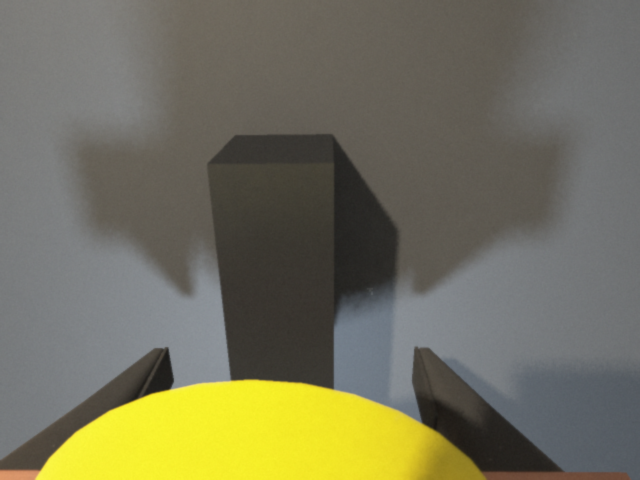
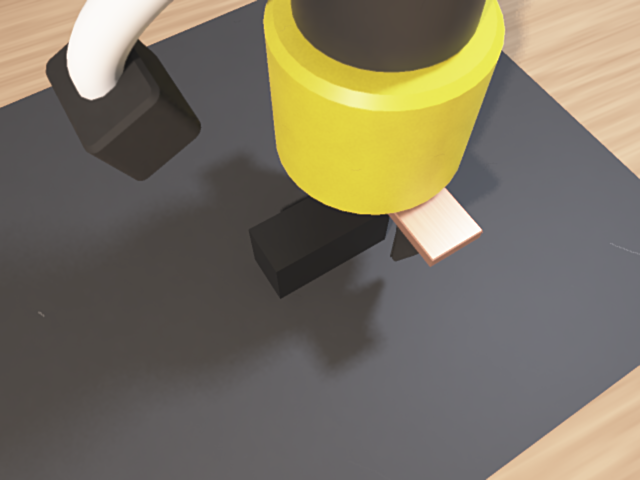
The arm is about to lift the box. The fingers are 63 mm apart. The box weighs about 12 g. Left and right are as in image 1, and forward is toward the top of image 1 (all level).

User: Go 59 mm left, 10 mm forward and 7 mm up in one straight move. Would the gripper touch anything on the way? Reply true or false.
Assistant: true
